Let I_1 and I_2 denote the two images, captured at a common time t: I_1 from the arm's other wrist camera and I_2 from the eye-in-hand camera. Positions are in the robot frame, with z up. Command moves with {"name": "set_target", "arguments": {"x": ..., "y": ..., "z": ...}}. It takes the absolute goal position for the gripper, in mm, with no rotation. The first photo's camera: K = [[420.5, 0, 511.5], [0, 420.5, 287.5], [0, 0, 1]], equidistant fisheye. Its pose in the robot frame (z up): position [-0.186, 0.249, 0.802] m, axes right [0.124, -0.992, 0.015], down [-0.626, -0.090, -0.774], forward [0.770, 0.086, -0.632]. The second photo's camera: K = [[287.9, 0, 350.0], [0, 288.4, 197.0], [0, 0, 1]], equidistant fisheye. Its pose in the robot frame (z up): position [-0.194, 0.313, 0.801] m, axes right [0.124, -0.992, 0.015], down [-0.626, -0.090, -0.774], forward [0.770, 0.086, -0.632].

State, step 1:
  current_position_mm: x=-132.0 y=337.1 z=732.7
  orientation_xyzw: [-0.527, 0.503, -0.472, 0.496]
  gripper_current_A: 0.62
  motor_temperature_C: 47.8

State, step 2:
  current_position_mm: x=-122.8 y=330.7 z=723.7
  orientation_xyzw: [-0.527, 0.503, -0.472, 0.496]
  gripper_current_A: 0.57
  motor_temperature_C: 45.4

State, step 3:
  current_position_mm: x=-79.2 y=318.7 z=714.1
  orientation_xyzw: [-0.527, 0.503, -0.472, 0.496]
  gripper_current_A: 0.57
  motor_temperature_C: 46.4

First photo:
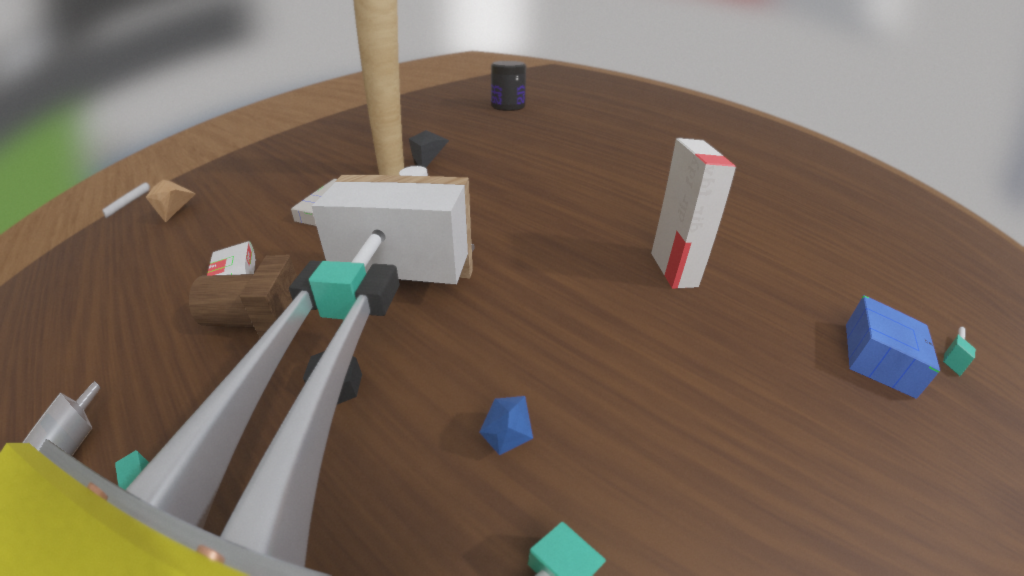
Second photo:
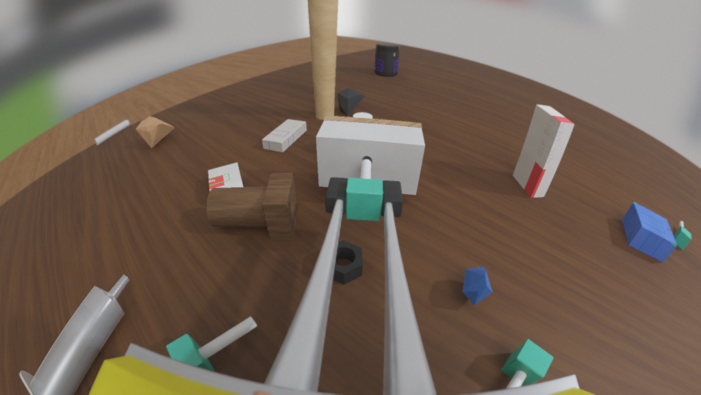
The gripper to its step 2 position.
{"name": "set_target", "arguments": {"x": -122.8, "y": 330.7, "z": 723.7}}
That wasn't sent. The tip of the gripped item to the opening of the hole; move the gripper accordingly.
{"name": "set_target", "arguments": {"x": -75.8, "y": 318.6, "z": 713.8}}
